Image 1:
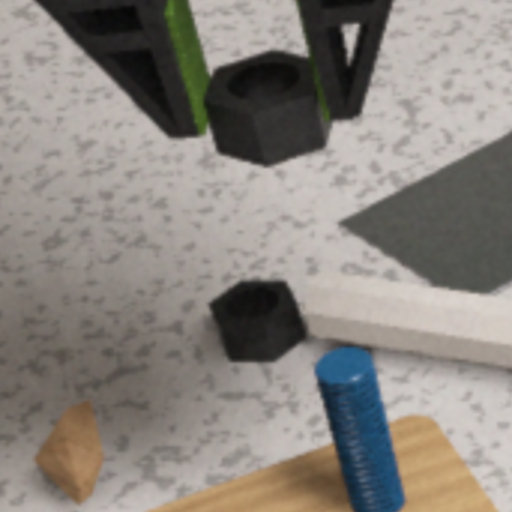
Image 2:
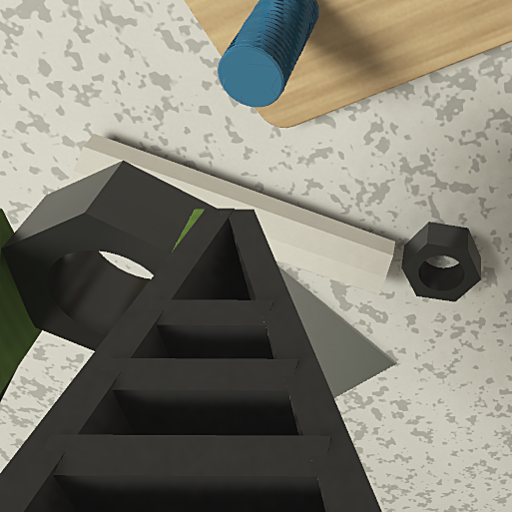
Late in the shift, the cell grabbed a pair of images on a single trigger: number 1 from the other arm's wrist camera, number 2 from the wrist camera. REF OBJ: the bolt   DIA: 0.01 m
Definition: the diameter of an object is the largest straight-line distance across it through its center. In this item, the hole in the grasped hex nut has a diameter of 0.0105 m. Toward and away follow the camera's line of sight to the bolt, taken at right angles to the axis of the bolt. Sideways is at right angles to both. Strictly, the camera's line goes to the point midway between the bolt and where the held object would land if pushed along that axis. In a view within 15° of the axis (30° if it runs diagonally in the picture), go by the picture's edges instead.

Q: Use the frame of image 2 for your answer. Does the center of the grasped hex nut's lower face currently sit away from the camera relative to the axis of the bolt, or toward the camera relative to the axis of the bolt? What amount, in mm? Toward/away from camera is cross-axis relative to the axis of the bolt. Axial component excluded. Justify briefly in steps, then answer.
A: Image 2: leading end at (144, 239), bolt at (250, 78)
Image 1: leading end at (277, 135), bolt at (343, 363)
Let g be the gap along the axis, d the offset away from image 2's camera, and s the offset to the right in image 2
s ≈ -1.1 mm
In image 2 it looks 19.0 mm out along the axis: 0.5 g + 0.87 d + 0.01 s = 19.0
In image 1 it looks 33.6 mm out along the axis: 0.82 g + 0.39 d + 0.42 s = 33.6
Solving: g = 42.9 mm, d = -2.8 mm
Answer: 2.8 mm toward
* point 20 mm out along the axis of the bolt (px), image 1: (316, 258)
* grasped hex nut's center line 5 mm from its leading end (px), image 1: (269, 103)
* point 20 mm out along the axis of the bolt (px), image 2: (211, 147)
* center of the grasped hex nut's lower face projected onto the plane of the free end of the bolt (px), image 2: (251, 60)
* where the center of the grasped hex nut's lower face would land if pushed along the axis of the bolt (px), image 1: (338, 374)
